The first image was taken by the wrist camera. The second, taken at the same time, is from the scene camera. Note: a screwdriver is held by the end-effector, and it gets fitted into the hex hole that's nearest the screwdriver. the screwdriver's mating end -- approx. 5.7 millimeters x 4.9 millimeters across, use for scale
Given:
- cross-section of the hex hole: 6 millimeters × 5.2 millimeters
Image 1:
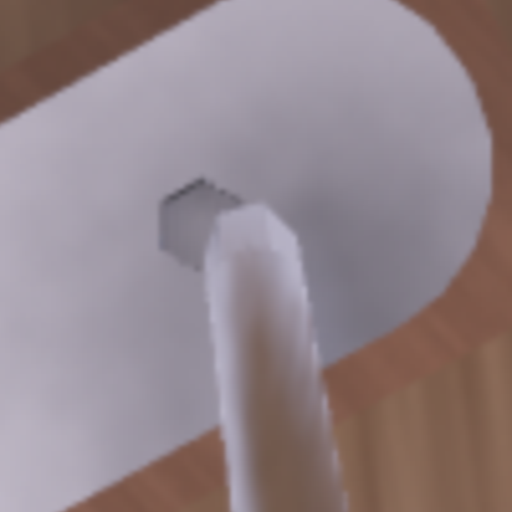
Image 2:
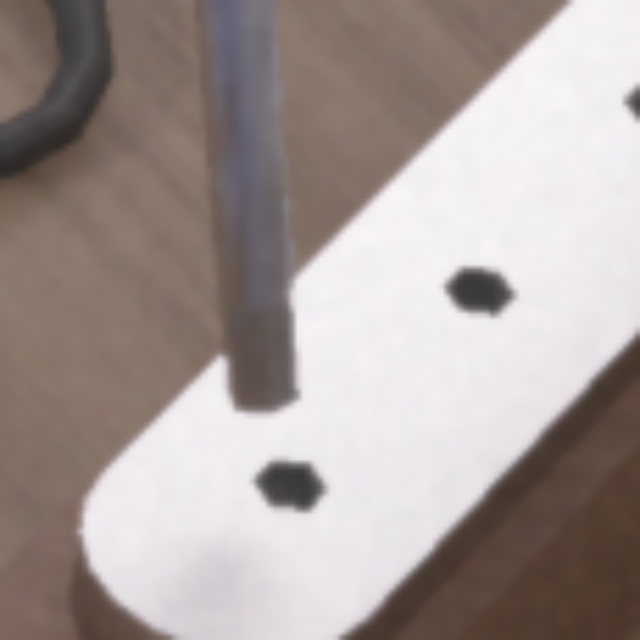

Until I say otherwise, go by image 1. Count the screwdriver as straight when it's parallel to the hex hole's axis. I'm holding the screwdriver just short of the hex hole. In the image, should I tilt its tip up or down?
Down
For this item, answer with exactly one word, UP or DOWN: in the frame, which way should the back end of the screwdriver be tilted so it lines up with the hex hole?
UP
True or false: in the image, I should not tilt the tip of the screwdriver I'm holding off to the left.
True
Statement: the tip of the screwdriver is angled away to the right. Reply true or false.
false
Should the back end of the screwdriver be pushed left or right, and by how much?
Left, 3.5°
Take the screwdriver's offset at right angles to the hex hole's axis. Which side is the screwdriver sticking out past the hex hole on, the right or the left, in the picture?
right
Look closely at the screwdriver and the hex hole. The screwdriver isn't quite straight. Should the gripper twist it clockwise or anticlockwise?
anticlockwise
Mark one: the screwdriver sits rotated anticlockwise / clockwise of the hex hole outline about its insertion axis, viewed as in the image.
clockwise
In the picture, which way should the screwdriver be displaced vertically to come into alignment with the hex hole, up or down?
Up
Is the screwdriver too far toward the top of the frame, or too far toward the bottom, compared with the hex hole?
Too far toward the bottom
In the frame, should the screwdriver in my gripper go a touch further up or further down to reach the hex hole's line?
up
